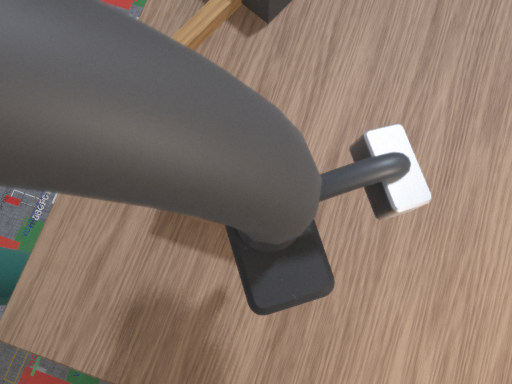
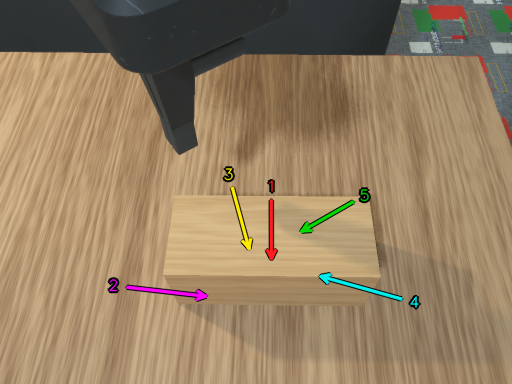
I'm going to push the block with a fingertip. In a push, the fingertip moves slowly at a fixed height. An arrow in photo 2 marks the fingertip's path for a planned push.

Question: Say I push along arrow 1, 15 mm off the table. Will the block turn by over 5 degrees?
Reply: No
